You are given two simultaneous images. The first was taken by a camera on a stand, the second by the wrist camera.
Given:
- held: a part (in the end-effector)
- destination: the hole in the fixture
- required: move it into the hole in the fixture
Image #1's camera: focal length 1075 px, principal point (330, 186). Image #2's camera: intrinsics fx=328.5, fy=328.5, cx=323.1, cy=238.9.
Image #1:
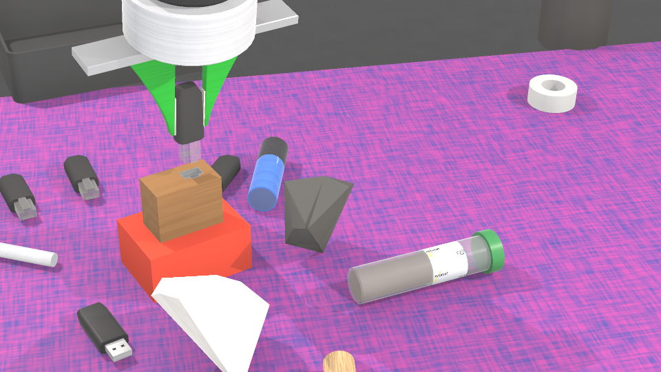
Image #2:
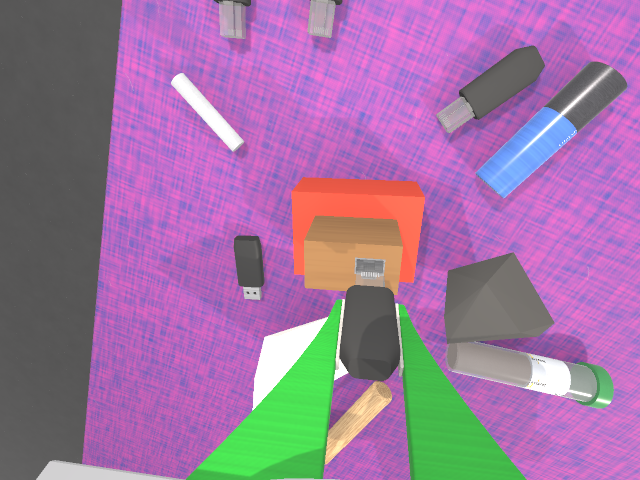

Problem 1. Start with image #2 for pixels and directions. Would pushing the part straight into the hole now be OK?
Yes. It's lined up and straight, so slide it straight in.
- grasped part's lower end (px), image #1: (190, 158)
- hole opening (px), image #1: (191, 172)
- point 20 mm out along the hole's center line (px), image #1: (189, 145)
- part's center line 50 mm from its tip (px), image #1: (185, 87)
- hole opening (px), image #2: (369, 266)
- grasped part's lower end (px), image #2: (369, 278)
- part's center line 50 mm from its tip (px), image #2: (369, 366)
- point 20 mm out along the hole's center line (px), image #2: (369, 290)
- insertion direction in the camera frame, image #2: [0.13, -0.40, 0.91]
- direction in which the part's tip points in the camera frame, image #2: [0.13, -0.40, 0.91]
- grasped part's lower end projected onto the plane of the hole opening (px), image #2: (369, 267)
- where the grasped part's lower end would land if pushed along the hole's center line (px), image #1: (191, 173)
